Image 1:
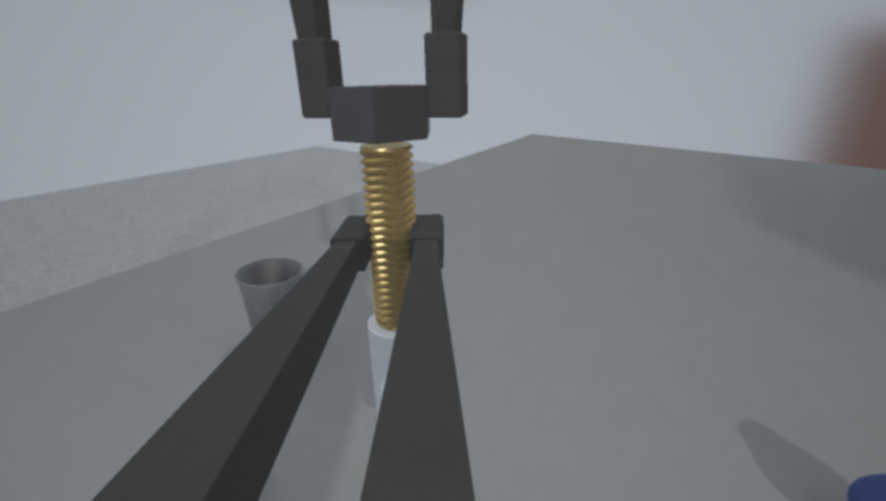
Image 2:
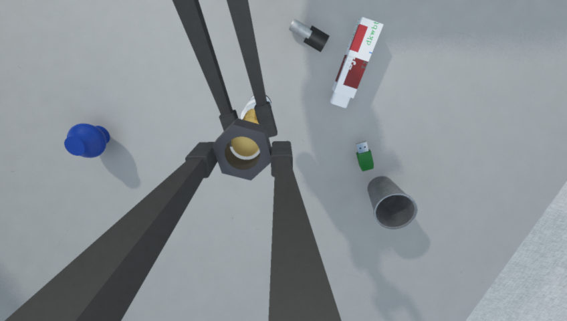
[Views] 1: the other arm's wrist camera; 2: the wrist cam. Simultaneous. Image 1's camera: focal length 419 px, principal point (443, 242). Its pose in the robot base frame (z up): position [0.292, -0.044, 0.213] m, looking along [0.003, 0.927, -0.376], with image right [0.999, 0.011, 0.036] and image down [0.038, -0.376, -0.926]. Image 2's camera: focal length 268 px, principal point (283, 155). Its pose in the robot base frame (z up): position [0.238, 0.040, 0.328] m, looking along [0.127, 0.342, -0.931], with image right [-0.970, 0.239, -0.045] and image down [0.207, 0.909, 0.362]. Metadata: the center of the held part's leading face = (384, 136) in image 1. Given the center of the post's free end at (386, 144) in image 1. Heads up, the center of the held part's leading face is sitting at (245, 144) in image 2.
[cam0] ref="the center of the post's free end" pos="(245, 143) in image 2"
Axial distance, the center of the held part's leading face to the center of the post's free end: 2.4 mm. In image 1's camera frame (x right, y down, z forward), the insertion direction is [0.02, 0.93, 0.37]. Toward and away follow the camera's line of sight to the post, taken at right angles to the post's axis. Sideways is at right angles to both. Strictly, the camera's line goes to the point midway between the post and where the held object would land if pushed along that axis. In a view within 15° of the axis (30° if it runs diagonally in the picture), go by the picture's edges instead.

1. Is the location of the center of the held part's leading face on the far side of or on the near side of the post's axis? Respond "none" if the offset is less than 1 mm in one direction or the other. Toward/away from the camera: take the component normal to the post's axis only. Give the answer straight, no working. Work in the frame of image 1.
none
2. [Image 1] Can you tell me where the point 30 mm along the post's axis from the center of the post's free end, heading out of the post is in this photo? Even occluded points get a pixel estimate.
(377, 28)
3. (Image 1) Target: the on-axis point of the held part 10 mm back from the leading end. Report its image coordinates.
(381, 99)
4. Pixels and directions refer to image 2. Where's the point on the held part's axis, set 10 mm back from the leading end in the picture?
(243, 151)
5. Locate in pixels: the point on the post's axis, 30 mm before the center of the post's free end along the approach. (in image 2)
(237, 165)
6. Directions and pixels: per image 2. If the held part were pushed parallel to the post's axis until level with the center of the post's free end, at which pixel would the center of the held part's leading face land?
(246, 143)
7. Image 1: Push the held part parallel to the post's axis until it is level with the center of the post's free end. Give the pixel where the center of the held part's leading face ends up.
(384, 145)
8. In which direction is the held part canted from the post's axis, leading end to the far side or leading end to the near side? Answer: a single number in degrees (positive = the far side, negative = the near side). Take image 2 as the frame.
0
